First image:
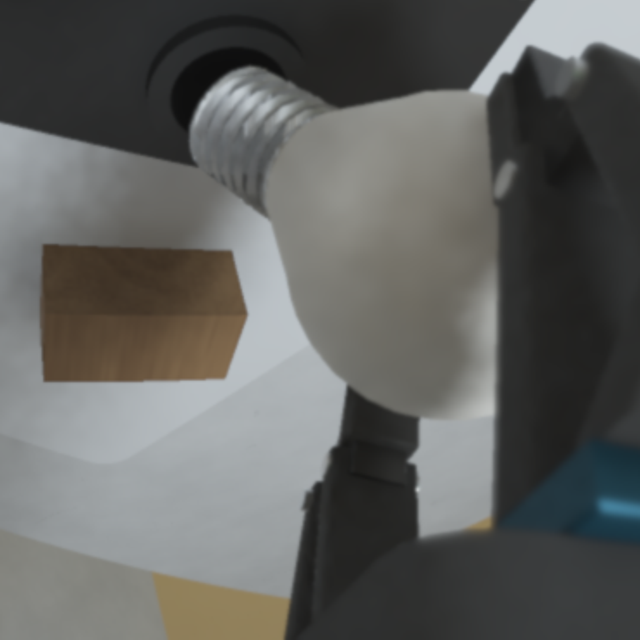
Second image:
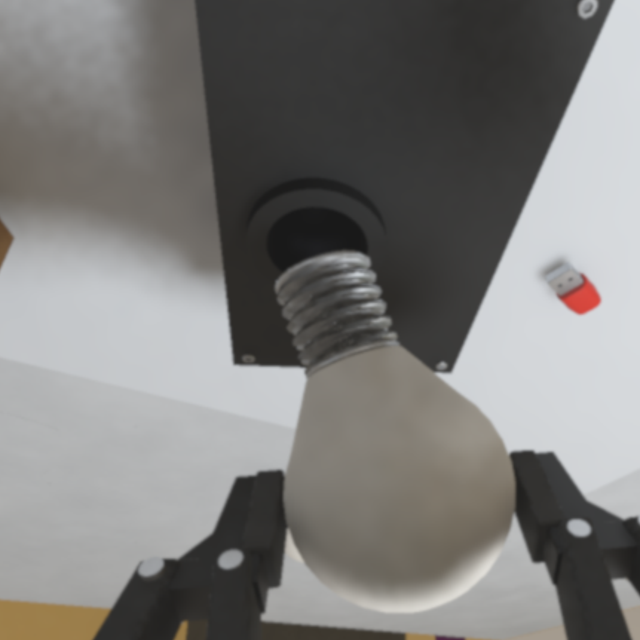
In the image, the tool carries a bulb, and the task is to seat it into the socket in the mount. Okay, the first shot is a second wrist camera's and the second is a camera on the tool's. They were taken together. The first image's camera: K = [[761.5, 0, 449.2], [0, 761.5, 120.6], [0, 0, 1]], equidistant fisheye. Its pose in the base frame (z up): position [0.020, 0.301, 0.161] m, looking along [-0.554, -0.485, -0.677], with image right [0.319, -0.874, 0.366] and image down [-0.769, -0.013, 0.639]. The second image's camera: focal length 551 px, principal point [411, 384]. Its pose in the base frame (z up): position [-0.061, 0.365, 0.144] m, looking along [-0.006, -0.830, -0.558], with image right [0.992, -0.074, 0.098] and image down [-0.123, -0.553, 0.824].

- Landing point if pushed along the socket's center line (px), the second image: [321, 247]
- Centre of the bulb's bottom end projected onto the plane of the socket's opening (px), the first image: [229, 93]
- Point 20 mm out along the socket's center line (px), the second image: [318, 303]
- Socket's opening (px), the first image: [229, 96]
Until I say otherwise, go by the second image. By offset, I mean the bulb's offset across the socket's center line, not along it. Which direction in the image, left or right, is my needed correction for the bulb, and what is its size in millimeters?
Left, 0.9 mm
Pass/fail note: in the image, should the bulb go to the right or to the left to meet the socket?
To the left
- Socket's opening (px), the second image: [317, 248]
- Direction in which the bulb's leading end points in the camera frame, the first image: [-0.77, -0.38, 0.51]
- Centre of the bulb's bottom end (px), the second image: [321, 273]
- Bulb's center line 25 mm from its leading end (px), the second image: [354, 362]
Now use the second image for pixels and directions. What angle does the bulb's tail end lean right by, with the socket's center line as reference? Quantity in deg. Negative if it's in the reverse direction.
18
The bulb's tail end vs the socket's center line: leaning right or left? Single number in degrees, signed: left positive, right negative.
-18
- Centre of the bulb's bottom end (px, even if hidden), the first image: [236, 121]
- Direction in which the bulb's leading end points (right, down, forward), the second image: [-0.35, -0.93, 0.13]
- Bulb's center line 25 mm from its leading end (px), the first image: [314, 171]
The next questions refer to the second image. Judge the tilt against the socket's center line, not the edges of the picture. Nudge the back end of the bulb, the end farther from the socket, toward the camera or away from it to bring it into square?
Toward the camera
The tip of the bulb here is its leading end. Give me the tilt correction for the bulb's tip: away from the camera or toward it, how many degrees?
Away from the camera, 24°
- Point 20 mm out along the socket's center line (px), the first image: [245, 157]
